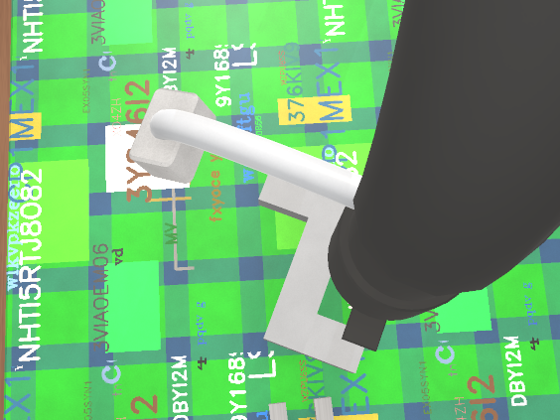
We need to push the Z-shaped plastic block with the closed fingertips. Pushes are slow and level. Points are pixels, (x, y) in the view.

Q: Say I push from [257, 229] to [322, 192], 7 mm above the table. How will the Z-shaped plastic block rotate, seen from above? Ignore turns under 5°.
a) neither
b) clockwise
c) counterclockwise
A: b
